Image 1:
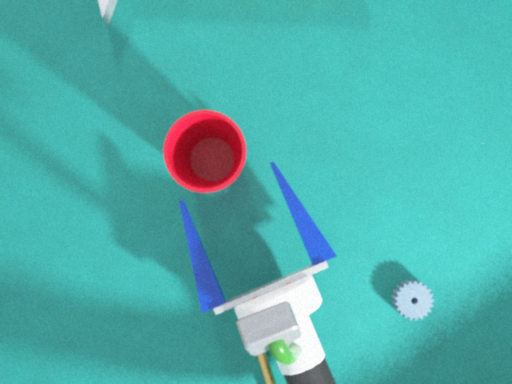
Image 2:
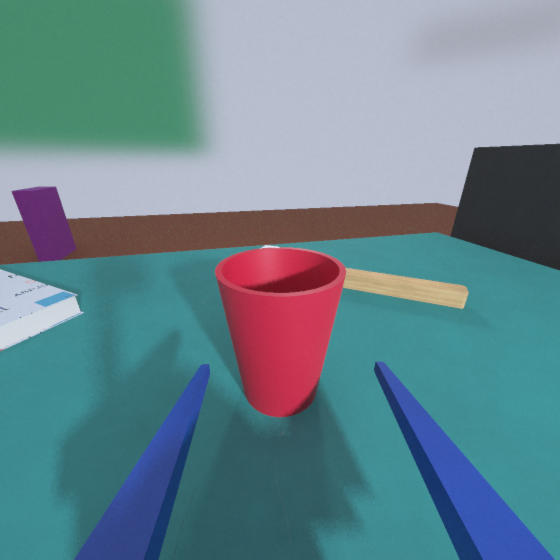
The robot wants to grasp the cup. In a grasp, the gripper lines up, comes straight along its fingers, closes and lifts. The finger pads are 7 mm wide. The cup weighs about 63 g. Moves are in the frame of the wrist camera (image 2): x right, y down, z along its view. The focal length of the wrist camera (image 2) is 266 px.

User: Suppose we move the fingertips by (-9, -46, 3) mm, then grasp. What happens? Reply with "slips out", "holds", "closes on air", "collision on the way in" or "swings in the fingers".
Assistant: holds

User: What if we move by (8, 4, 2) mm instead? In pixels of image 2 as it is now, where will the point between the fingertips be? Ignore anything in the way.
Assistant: (306, 372)

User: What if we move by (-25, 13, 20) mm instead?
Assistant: (251, 377)

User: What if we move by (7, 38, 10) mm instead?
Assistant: (304, 425)

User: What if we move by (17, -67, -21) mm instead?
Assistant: (330, 240)
